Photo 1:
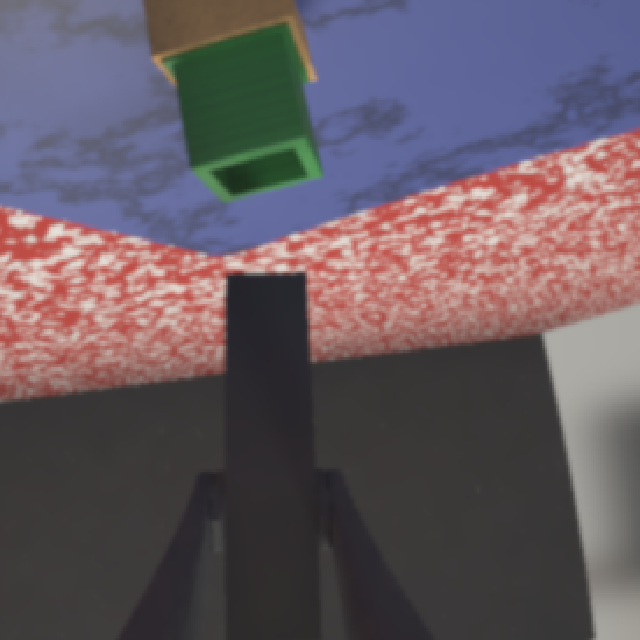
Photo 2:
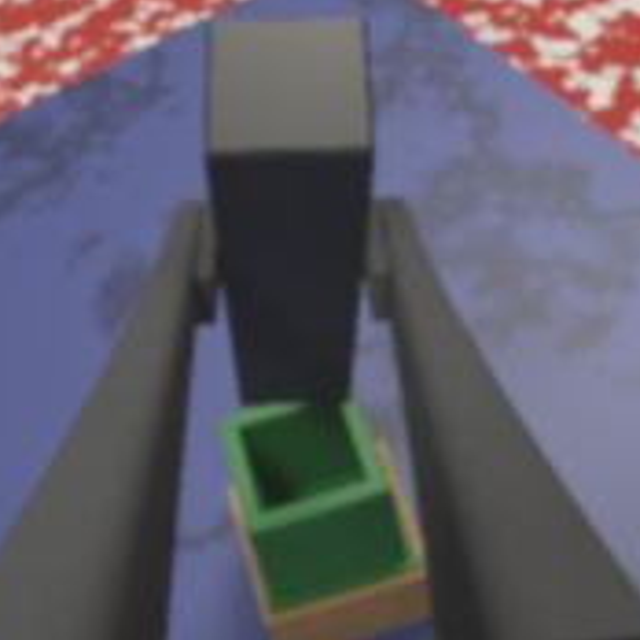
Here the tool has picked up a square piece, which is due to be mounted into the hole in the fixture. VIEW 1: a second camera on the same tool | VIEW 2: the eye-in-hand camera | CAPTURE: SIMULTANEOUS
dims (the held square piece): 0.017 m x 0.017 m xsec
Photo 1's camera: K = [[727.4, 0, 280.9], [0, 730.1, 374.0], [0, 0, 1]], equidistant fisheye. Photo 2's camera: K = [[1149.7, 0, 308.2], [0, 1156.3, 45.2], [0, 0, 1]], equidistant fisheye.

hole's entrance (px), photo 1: [260, 173]
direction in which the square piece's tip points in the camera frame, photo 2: [0.00, 0.60, 0.80]
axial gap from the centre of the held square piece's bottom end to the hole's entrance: 27.0 mm
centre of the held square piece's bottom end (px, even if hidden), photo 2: [294, 356]
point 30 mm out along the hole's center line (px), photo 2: [266, 350]
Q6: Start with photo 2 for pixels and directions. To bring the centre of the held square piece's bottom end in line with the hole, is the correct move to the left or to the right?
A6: left
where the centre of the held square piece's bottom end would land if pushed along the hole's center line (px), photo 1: [244, 177]
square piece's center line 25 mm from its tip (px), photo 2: [292, 290]
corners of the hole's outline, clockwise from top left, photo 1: [208, 170], [294, 147], [309, 176], [231, 196]
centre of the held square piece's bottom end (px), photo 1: [266, 290]
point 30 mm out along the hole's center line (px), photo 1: [286, 299]
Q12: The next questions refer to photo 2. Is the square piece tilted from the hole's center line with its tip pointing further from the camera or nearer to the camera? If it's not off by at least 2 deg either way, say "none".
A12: further
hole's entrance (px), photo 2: [300, 453]
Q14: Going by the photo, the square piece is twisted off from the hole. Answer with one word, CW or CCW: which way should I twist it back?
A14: CCW
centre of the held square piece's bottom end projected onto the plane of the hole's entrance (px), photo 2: [322, 447]
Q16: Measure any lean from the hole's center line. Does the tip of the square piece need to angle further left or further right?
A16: Further right
